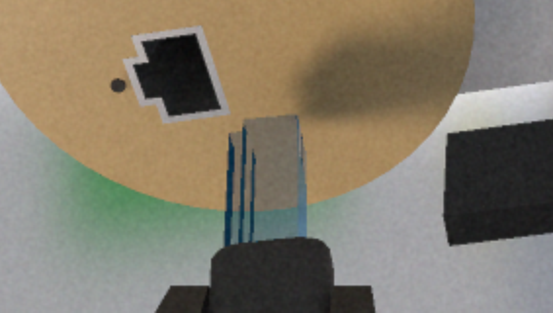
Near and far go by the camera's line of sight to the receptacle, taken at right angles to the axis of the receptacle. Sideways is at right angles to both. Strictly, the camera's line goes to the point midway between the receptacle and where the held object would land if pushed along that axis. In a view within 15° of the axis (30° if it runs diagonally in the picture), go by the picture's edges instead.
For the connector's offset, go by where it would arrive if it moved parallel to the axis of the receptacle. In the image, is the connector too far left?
No
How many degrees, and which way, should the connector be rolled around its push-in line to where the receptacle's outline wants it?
10° counterclockwise.
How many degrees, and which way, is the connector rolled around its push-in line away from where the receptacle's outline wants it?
10° clockwise.
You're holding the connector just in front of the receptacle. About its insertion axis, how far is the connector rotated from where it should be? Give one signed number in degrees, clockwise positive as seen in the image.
+10°
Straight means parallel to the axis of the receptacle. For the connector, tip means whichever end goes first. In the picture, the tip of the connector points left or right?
left
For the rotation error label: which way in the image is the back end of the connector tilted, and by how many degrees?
Right, 15°
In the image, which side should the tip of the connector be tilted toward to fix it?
Right
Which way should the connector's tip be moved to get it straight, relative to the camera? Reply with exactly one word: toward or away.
away
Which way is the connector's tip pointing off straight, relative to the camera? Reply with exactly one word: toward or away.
toward
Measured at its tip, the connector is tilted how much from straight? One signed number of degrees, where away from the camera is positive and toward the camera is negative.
-22°
